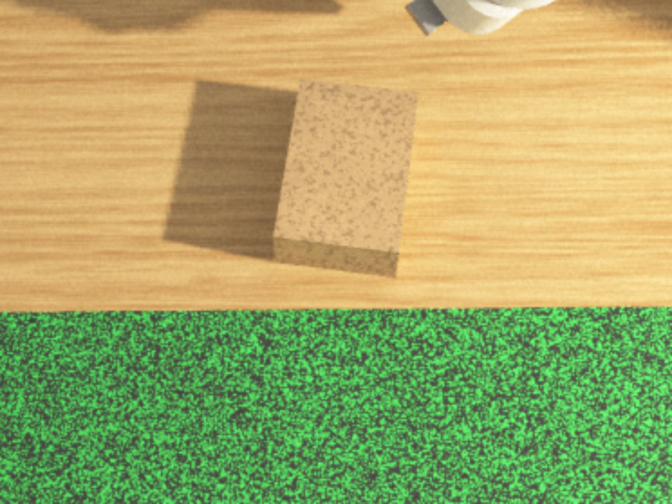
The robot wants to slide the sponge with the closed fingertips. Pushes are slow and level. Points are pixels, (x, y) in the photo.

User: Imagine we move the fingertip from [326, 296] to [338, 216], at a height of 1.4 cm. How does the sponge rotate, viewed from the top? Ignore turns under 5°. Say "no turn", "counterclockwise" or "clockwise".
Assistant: no turn
